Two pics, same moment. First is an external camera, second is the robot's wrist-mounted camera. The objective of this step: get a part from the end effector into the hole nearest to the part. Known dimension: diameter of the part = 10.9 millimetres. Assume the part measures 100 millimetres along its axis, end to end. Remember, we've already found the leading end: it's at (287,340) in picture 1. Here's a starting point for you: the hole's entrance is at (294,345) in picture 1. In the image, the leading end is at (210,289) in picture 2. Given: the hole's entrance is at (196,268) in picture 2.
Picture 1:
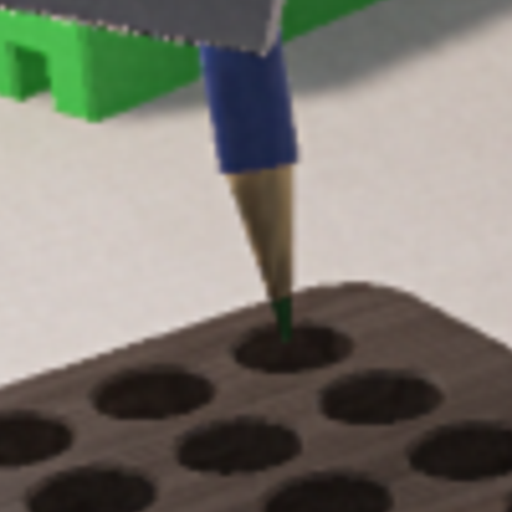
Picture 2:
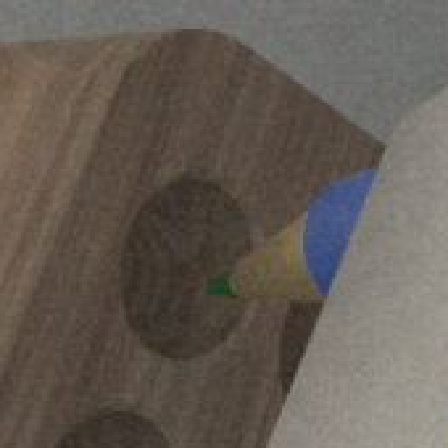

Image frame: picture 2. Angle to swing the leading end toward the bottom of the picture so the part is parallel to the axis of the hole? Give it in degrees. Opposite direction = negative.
-10

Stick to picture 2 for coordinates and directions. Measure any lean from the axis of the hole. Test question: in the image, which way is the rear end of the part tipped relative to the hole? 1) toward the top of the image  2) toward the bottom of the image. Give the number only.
1

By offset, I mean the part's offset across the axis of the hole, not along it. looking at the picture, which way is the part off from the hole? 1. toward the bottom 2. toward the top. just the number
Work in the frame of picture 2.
1

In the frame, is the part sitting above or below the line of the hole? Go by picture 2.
Below

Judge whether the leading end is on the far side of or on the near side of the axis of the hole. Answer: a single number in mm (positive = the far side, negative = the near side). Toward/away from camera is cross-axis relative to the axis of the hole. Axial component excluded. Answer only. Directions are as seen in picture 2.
0.4

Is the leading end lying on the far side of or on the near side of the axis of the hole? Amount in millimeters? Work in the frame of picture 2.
0.4 mm to the far side

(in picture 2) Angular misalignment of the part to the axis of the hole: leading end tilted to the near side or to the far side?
far side

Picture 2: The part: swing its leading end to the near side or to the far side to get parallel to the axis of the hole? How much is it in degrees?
14° to the near side
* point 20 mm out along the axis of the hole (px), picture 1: (280,205)
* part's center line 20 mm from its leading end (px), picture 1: (263,189)
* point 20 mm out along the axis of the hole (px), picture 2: (367,276)
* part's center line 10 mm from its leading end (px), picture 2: (271,271)
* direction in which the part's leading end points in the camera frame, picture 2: [-0.66, 0.30, 0.69]
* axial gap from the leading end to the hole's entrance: 1.6 mm
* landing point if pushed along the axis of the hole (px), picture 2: (198,288)
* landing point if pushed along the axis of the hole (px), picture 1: (288,351)

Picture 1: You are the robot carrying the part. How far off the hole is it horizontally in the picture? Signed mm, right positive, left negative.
-0.8 mm

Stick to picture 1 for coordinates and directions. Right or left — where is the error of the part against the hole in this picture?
Left

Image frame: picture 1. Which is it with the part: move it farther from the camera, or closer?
Move it farther from the camera, 1.5 mm.
